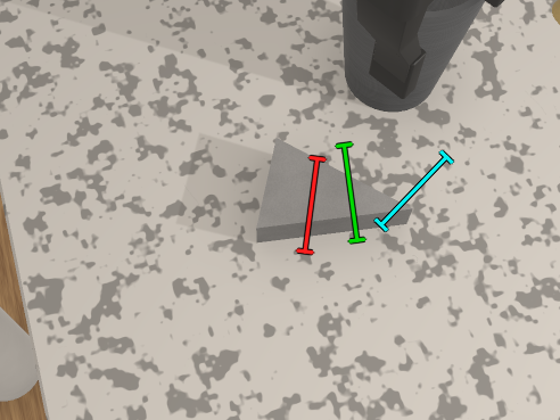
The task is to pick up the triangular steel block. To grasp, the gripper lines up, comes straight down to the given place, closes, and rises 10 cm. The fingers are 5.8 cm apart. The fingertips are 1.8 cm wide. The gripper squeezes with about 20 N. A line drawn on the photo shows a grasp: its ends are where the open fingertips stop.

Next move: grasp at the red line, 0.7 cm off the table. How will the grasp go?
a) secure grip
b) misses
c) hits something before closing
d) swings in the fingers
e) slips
a
